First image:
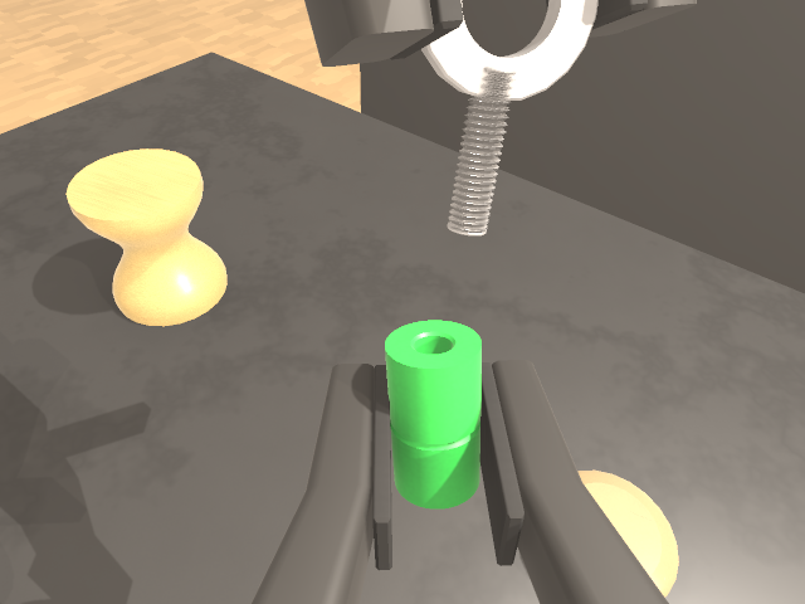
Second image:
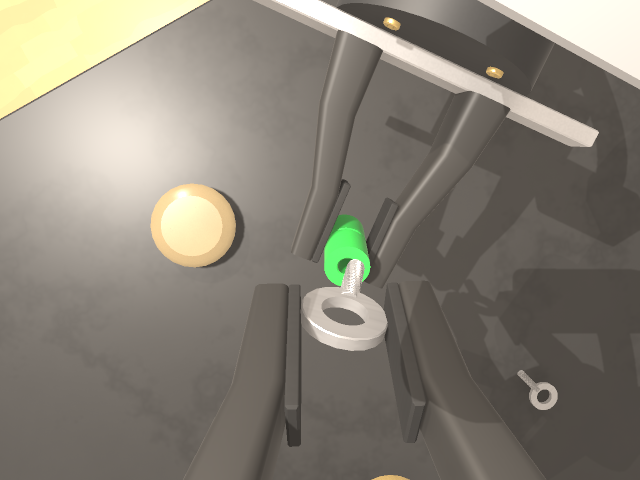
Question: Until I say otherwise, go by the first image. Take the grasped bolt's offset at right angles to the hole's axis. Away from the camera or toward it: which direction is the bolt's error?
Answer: Toward the camera.
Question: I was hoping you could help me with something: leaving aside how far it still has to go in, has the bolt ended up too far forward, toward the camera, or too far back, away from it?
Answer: forward
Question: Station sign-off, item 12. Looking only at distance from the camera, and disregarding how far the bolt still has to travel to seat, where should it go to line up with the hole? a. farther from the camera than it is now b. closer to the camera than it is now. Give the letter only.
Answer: a
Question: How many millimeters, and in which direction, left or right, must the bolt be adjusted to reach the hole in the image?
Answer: 4.8 mm, left
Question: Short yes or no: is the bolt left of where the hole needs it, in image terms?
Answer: No
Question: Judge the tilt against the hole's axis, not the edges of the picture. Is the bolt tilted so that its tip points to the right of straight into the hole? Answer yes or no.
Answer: no
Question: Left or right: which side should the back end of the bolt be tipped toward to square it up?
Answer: Left
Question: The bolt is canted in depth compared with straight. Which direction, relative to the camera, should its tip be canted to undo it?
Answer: Away from the camera
